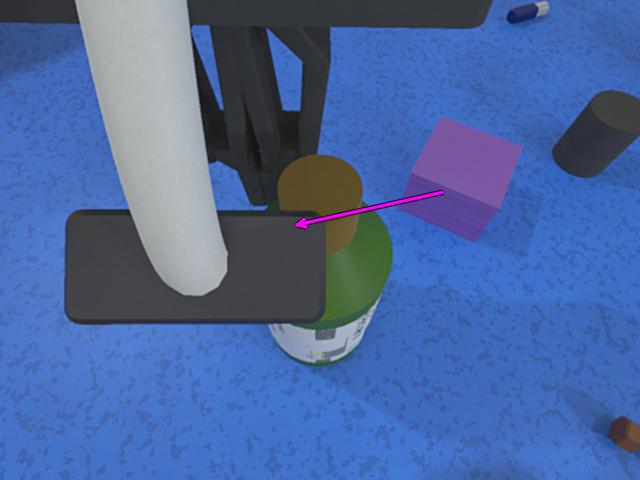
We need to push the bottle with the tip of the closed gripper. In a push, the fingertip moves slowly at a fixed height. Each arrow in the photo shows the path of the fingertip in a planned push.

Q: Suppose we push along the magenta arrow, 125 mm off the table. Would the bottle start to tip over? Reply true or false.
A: true
